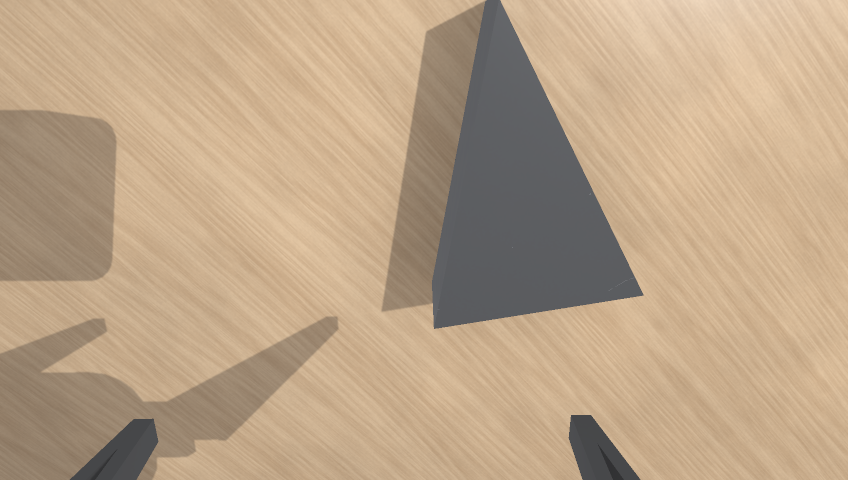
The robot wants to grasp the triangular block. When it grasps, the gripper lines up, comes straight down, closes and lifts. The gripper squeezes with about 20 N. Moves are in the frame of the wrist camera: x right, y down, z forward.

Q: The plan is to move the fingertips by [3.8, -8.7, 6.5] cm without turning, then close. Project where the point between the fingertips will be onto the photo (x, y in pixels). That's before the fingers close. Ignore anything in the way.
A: [526, 37]

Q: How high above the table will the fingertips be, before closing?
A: 0.7 cm

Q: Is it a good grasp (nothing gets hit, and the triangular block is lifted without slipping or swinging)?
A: Yes.

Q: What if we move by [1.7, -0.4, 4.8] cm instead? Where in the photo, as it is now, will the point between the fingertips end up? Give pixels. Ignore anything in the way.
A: [454, 349]

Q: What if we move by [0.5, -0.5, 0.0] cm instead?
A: [396, 395]
